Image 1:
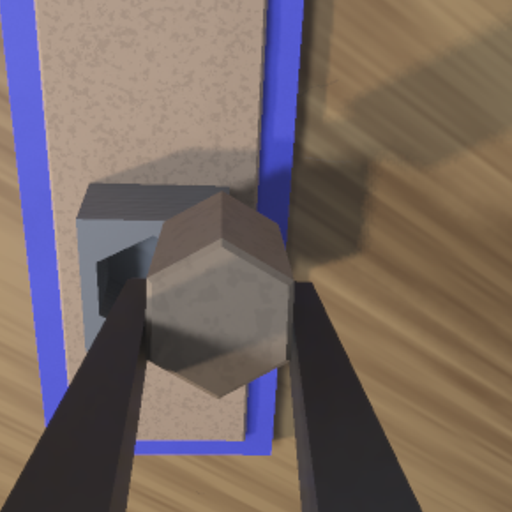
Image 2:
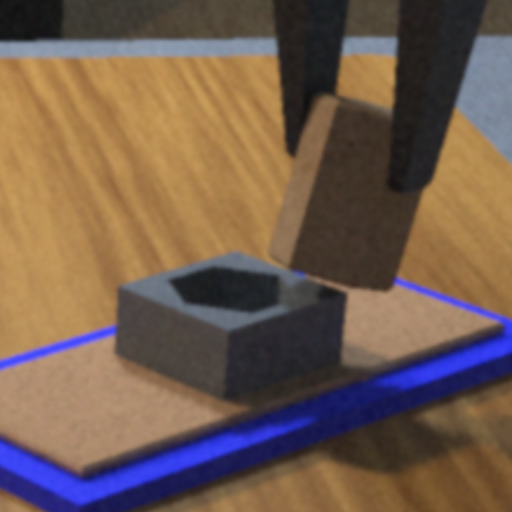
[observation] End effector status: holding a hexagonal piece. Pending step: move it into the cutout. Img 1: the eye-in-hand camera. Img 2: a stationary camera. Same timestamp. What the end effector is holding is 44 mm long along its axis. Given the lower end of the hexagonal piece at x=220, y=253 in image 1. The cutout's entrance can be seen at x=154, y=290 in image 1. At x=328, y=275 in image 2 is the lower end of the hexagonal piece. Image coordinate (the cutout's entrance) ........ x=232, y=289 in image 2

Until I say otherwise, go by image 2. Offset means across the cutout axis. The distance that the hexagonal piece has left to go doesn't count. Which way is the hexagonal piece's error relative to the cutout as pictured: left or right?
Right

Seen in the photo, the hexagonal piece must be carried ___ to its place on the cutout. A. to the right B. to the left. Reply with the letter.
B

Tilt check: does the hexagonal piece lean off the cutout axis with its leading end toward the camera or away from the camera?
toward

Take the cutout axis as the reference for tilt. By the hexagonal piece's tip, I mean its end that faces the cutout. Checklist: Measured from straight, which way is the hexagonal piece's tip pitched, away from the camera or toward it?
The tip is pitched 12.6° toward the camera.

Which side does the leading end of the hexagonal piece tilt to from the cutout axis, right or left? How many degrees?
11.3° left

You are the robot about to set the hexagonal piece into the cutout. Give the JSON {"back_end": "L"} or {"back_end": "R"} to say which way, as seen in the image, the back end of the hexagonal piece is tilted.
{"back_end": "R"}

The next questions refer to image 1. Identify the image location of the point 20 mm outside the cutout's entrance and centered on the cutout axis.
x=146, y=340

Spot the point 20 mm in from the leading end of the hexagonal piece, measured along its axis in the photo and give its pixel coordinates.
x=220, y=280

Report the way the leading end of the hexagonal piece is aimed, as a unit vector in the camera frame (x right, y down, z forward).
[-0.05, -0.14, 0.99]

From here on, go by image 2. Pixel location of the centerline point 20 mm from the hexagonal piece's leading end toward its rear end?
x=351, y=199

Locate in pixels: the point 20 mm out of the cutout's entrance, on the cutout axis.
x=238, y=215

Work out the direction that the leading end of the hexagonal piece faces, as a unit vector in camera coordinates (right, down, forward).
[-0.24, 0.94, 0.25]

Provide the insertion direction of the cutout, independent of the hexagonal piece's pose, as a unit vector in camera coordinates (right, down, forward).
[-0.01, 0.91, 0.42]

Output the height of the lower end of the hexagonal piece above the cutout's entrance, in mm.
5.5

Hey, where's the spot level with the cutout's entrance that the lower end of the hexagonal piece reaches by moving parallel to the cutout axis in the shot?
x=326, y=295

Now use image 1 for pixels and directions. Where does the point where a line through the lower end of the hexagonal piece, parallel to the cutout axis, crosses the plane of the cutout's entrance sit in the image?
x=220, y=241
